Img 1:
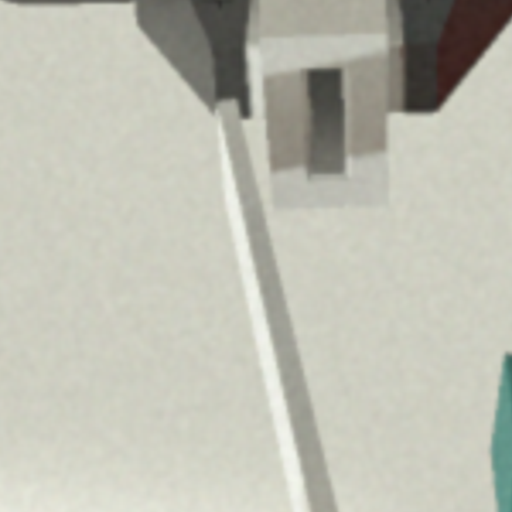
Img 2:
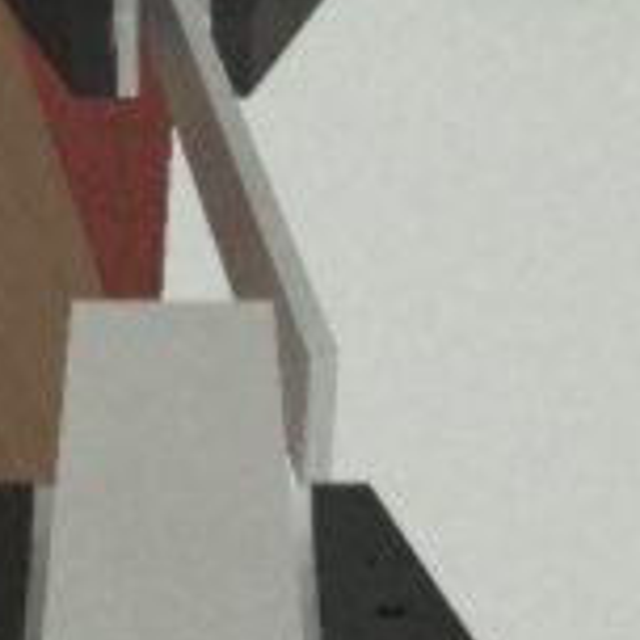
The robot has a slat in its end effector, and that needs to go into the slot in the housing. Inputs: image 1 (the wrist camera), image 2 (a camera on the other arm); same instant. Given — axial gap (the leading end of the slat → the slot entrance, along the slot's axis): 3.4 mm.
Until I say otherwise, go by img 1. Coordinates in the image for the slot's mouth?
[327, 126]
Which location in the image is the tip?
[230, 150]
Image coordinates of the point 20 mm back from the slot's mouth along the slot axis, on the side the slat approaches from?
[329, 239]
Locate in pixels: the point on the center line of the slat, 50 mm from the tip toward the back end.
[300, 452]
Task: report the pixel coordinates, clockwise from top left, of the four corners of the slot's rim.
[306, 72], [343, 71], [346, 176], [312, 177]
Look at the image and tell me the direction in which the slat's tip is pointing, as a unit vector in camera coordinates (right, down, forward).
[-0.19, -0.63, 0.75]
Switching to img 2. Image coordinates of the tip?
[320, 428]
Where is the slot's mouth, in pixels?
[172, 450]
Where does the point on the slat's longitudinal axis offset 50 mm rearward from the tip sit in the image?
[203, 114]
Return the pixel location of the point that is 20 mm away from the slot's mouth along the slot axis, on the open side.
[172, 311]
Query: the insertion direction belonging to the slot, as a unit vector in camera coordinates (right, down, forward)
[0.00, 0.47, -0.88]
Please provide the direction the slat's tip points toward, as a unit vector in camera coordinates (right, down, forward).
[0.17, 0.52, -0.83]
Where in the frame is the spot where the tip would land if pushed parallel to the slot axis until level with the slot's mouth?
[323, 454]
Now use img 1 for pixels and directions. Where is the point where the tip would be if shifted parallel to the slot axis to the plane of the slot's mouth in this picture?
[231, 132]
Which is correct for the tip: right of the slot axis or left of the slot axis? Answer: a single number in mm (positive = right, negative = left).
-11.8
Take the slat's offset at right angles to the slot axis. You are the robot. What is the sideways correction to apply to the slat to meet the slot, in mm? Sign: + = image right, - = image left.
+11.8 mm
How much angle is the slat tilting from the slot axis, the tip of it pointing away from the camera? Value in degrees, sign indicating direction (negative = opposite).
4
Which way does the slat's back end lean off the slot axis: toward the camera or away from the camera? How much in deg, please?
Toward, 4 degrees
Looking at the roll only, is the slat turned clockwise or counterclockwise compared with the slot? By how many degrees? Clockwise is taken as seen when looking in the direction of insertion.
0 degrees
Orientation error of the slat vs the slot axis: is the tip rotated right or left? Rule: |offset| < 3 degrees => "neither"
Left
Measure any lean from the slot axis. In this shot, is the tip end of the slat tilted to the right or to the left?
It's tilted to the left.
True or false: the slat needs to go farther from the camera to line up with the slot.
False
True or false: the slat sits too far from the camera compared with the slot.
True
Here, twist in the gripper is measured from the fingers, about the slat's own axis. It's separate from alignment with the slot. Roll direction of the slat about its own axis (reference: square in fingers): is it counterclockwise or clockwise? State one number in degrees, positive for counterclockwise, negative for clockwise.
0
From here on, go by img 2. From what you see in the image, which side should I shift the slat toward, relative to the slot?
The left
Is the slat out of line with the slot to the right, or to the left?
right
